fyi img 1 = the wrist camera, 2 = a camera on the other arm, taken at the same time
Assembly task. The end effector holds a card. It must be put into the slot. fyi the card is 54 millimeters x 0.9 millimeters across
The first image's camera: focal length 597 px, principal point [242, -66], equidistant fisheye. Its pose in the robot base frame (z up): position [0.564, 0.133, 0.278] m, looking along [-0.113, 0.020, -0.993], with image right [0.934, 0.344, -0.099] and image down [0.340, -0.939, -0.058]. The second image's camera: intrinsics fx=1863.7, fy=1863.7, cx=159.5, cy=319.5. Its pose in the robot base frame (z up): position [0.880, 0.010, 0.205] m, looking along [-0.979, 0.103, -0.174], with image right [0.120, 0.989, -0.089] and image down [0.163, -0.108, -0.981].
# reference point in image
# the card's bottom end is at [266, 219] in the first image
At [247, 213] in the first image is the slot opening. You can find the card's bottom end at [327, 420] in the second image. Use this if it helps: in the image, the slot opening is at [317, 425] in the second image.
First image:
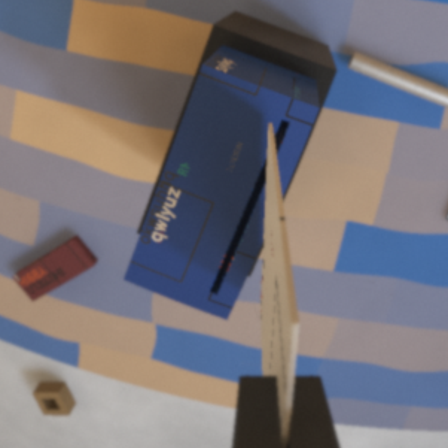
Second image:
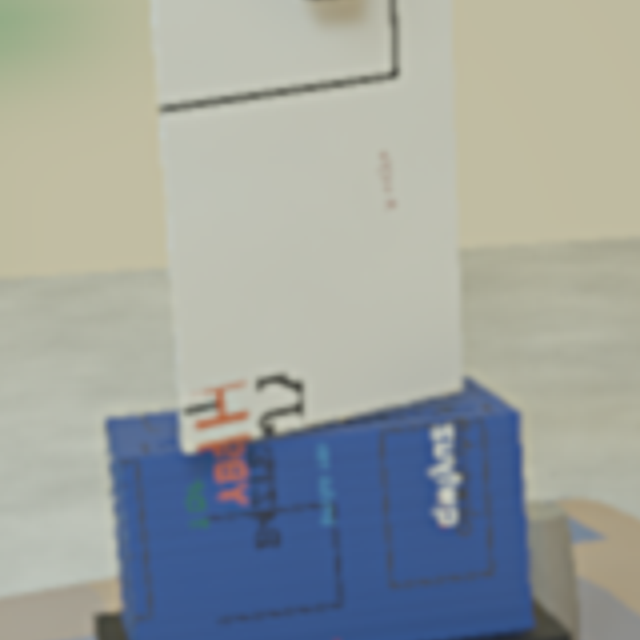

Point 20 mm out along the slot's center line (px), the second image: [308, 310]
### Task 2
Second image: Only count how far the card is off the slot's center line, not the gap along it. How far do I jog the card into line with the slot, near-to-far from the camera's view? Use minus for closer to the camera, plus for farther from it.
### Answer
+4.8 mm
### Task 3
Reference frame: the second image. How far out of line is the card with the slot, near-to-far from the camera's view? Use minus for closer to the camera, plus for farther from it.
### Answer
-4.8 mm
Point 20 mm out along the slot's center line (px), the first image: [239, 246]
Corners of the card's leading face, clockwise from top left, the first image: [268, 128], [271, 128], [263, 300], [260, 300]
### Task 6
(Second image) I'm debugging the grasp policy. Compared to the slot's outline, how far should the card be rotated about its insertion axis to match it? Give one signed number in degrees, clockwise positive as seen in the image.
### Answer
18°
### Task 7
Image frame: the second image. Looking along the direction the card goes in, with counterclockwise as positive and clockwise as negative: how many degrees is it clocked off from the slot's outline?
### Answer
18°
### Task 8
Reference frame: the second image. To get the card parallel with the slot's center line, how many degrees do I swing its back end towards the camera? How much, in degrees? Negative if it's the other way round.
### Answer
-5
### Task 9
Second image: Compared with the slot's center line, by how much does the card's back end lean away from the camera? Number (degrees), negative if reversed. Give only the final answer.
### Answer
-5
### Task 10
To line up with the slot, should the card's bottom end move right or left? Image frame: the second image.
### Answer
Left
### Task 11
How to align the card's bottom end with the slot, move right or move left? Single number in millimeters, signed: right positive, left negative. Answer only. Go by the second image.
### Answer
-1.8
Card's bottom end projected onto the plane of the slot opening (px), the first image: [266, 217]
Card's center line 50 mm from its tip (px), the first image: [272, 329]
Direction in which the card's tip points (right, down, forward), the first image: [0.01, 0.03, 1.00]
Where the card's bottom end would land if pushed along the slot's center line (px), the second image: [328, 431]
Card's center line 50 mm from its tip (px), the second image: [313, 126]
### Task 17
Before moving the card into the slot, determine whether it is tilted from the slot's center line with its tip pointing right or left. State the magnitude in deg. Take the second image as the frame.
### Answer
Left, 1 degree
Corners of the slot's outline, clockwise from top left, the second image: [159, 442], [471, 406], [474, 408], [160, 445]
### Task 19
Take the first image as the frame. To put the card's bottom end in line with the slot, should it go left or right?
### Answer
Left
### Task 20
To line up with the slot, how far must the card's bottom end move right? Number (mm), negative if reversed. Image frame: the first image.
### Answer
-5.1
